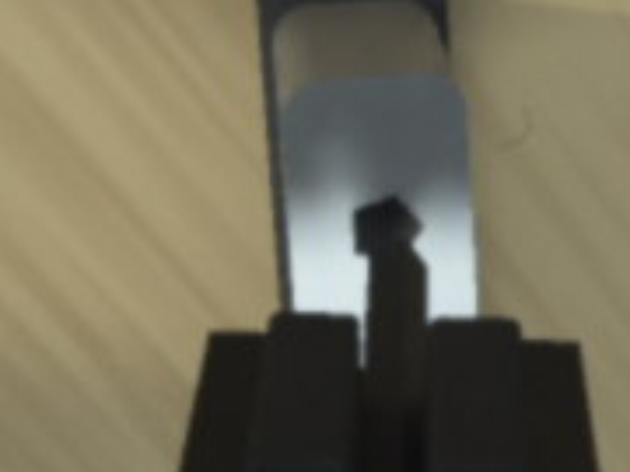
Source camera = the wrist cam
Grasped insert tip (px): (395, 267)
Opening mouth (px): (385, 230)
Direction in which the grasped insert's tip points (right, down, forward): [-0.01, -0.35, 0.94]
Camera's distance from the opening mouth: 24.9 cm
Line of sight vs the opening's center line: 19.9°
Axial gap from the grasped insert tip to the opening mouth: 12.1 mm
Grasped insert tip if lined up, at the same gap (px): (393, 267)
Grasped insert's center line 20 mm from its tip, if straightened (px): (411, 336)
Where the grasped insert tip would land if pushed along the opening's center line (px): (387, 230)

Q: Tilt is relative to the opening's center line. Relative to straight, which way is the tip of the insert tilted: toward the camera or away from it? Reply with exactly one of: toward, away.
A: toward

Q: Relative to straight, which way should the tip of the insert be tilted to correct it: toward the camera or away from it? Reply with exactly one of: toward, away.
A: away

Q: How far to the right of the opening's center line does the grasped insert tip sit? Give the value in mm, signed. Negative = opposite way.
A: 0.2

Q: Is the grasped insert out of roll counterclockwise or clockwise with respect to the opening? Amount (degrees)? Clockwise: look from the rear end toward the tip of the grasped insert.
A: Clockwise, 4.7°

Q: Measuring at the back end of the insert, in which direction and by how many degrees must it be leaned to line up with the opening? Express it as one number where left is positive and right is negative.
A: -5.8°
